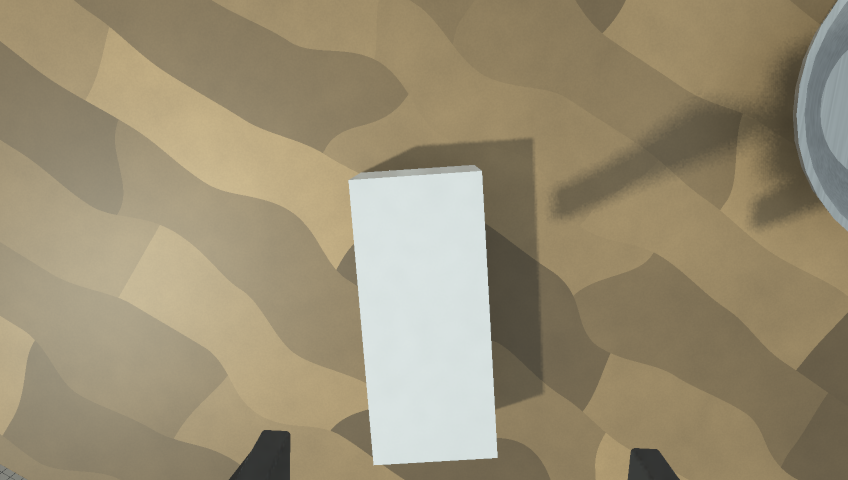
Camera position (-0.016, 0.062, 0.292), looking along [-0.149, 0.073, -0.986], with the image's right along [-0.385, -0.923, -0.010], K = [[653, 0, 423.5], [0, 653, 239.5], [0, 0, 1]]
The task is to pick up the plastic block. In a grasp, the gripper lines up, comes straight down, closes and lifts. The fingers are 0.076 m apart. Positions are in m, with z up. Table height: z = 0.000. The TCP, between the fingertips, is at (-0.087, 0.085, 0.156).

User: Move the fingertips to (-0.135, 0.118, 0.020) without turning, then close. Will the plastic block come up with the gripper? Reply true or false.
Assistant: true
